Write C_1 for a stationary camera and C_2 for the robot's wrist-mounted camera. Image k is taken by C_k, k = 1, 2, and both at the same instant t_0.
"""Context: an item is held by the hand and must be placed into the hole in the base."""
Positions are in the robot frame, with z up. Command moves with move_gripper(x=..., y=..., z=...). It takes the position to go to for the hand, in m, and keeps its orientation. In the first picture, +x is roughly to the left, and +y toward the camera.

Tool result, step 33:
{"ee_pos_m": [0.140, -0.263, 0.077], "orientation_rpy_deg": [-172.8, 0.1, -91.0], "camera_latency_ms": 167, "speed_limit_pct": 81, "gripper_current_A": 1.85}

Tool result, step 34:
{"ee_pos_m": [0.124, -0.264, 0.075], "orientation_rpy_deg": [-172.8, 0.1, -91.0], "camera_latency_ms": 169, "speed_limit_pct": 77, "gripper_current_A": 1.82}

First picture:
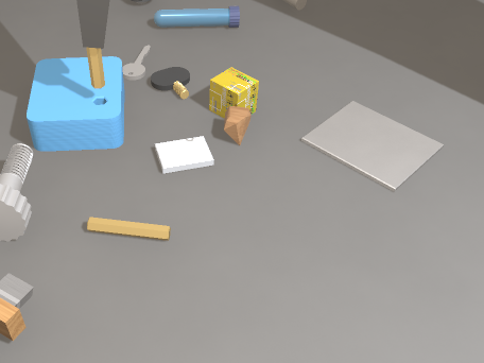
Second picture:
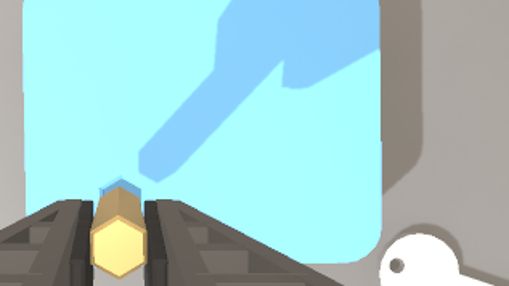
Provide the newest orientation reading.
[-172.8, 0.1, -91.0]
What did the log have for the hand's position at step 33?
[0.140, -0.263, 0.077]
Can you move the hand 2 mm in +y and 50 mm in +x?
move_gripper(x=0.174, y=-0.262, z=0.075)
